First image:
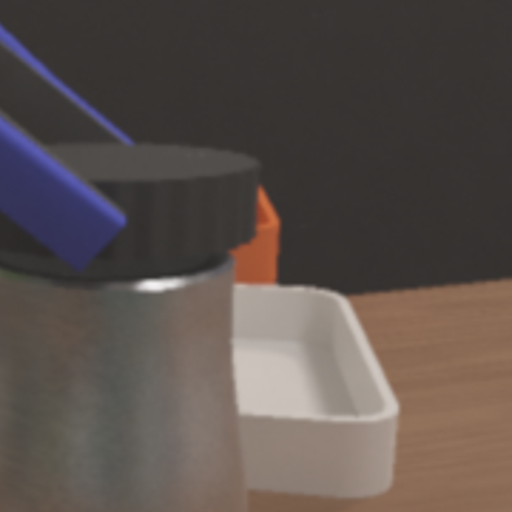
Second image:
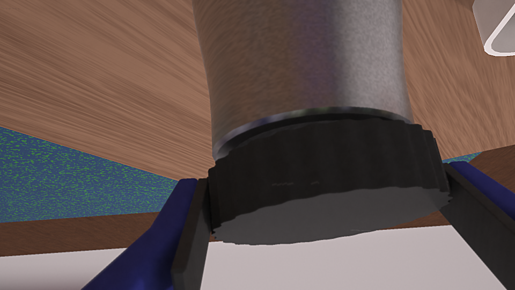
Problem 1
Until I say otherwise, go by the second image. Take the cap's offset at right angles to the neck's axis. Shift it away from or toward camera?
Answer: Toward
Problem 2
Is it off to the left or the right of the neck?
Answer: right
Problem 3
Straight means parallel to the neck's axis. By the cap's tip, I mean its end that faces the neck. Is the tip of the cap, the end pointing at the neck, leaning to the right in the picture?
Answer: No
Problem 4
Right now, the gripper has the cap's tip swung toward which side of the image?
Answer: Left
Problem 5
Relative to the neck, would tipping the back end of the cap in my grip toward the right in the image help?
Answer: No
